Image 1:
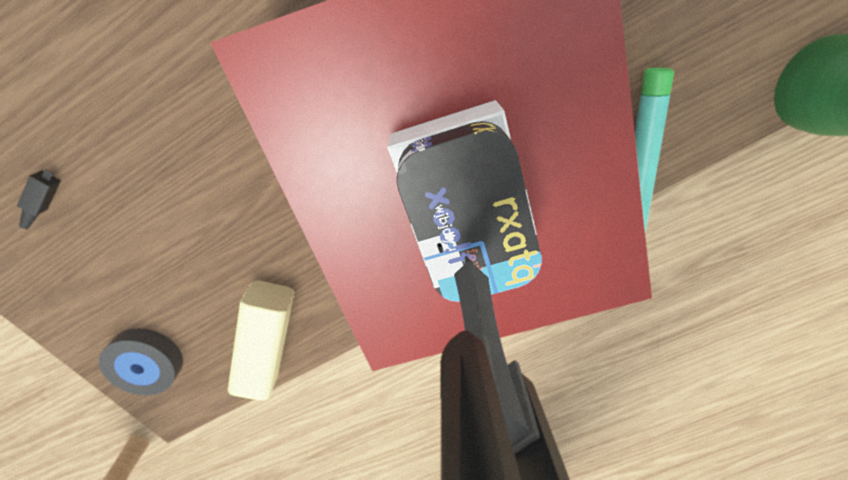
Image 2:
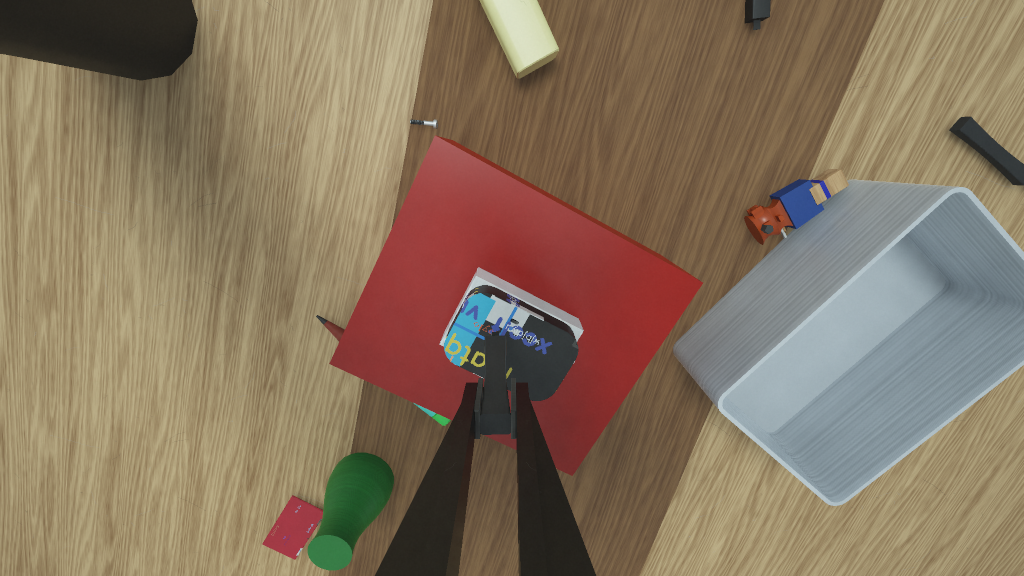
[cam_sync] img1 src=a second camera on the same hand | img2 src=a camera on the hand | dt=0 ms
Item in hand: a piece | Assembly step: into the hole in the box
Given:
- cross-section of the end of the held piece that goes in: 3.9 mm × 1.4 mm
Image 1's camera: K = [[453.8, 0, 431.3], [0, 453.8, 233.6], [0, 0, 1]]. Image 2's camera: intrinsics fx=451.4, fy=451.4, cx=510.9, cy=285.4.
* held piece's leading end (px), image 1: (468, 259)
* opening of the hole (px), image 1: (440, 247)
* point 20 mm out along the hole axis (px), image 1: (443, 278)
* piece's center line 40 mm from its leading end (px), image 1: (481, 328)
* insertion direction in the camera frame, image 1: [-0.03, -0.45, 0.89]
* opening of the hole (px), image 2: (514, 321)
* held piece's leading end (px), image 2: (495, 333)
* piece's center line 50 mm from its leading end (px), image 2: (495, 386)
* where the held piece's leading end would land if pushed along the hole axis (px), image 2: (495, 330)
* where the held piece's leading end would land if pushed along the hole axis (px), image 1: (467, 255)
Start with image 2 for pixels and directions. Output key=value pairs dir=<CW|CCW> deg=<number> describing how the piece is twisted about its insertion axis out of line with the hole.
dir=CCW deg=28
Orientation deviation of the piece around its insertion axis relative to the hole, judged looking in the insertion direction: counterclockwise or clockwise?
counterclockwise
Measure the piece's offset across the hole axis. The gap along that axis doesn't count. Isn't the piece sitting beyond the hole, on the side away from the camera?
Yes
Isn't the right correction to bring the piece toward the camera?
Yes
